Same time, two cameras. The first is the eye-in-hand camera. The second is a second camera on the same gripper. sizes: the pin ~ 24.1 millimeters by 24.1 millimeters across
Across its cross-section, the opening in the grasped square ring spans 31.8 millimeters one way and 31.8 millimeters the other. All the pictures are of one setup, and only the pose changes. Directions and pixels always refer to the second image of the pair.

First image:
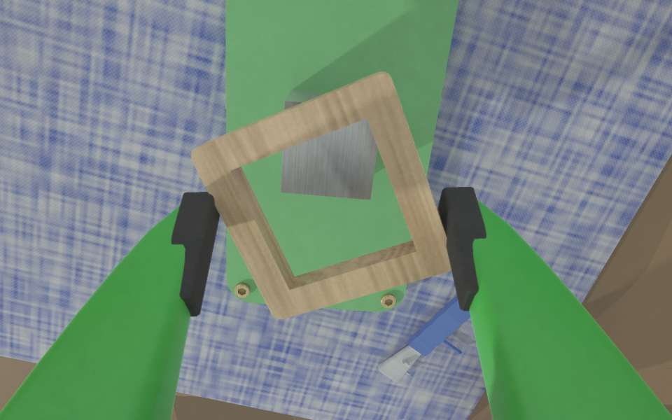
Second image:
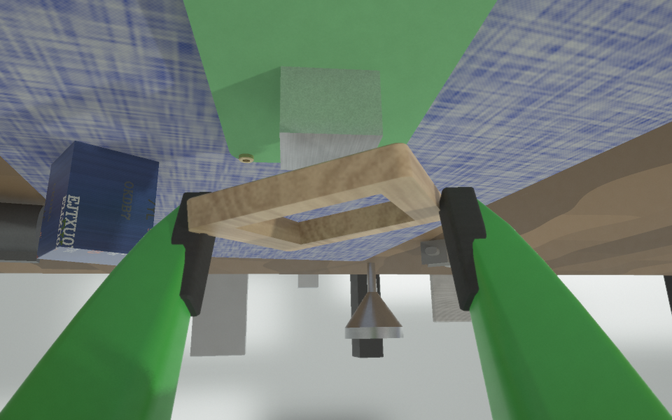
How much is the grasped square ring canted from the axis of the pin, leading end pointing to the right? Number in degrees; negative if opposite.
-7

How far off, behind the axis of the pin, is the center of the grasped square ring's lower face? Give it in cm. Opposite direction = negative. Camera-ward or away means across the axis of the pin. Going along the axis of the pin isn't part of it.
-0.78

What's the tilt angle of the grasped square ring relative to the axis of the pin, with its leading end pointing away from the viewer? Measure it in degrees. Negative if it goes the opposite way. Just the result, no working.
-1

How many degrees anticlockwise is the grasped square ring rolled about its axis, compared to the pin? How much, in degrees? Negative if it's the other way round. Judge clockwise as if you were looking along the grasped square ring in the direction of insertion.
28

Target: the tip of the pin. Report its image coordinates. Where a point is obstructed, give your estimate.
(327, 154)

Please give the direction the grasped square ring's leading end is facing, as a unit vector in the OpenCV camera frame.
[-0.14, -0.96, 0.24]

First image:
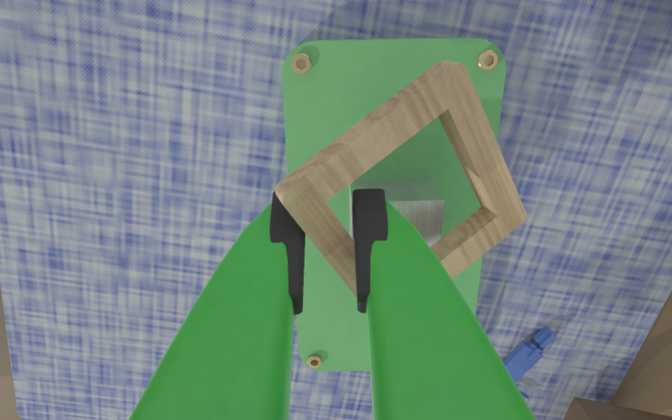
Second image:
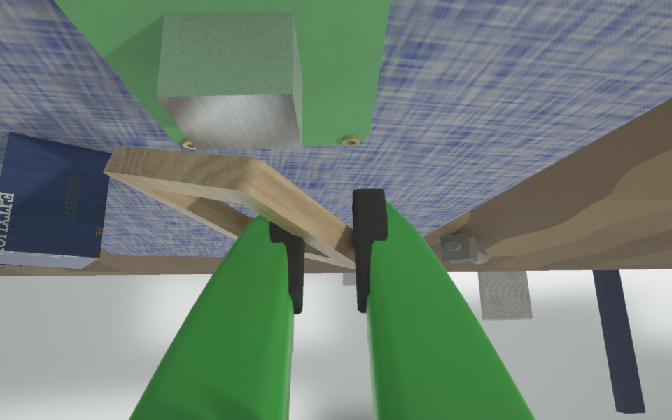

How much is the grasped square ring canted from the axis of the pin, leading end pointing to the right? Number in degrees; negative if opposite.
19

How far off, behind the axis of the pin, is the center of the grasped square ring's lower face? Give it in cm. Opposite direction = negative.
1.63

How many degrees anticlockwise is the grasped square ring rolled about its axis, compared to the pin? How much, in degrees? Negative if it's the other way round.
31

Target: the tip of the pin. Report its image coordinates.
(238, 125)

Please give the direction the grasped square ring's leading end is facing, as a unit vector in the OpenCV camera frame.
[0.32, -0.91, 0.26]

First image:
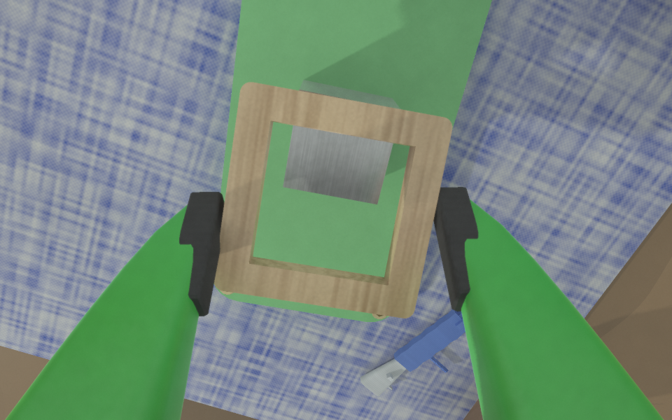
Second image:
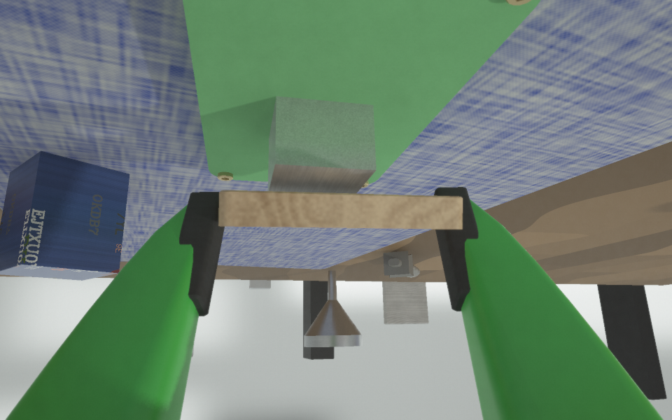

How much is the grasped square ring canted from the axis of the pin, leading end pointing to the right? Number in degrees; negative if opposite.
2

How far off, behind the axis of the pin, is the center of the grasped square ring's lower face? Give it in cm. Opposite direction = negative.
-1.05

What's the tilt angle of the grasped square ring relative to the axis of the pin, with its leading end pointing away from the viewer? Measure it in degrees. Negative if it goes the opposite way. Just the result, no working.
-15

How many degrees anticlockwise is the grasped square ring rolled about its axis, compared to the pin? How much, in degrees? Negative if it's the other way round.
1

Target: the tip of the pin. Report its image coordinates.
(317, 183)

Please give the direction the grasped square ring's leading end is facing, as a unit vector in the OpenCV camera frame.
[0.02, -1.00, 0.02]

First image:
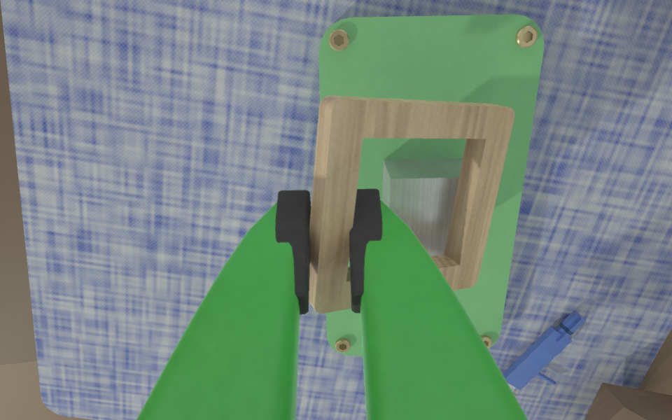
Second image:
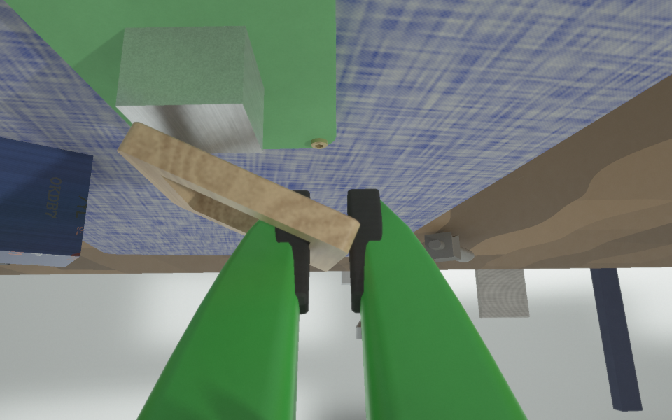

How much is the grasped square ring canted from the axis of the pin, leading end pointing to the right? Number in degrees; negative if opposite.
24

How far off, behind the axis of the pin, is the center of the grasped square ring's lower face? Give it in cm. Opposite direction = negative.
0.79

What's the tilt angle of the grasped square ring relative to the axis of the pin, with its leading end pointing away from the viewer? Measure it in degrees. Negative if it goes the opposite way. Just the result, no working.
-7

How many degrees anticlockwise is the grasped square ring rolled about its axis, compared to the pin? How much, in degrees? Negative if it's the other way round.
-7

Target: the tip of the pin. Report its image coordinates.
(197, 132)

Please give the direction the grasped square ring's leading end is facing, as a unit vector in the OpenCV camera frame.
[0.40, -0.89, 0.24]
